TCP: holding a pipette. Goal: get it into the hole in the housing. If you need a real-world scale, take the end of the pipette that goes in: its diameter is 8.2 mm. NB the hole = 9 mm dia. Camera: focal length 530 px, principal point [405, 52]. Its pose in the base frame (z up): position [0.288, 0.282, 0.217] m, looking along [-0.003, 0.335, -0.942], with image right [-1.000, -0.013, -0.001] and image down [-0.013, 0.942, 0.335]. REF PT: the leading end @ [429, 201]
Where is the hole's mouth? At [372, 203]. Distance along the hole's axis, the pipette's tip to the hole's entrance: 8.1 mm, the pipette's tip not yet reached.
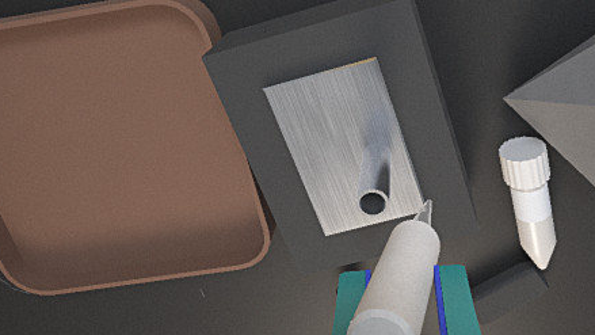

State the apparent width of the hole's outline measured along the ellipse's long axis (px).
27 px

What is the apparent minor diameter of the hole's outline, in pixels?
22 px

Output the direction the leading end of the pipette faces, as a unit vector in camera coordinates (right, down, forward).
[0.17, -0.10, 0.98]

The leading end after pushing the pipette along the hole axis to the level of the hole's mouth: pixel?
[428, 187]

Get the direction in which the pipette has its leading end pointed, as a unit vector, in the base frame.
[-0.17, 0.23, -0.96]

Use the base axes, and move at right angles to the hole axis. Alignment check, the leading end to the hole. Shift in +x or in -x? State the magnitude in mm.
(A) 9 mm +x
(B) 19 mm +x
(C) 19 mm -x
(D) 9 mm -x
B

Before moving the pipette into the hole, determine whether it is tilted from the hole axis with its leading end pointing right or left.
right

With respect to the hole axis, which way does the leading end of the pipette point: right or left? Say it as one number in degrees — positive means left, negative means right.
-10

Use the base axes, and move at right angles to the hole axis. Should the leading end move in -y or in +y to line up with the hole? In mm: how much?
+y, 7 mm

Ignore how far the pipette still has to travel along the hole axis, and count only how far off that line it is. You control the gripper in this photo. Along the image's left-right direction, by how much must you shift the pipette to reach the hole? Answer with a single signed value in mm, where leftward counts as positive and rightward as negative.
+19 mm

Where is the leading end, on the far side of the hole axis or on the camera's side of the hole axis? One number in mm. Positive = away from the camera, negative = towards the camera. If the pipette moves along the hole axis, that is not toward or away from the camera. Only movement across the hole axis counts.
-7

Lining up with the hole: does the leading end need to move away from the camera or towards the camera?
away

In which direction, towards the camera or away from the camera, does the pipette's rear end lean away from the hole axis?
towards

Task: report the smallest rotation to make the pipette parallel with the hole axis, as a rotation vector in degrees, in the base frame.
[-13, -10, 0]

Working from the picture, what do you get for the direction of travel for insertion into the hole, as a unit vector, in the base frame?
[0.00, 0.00, -1.00]
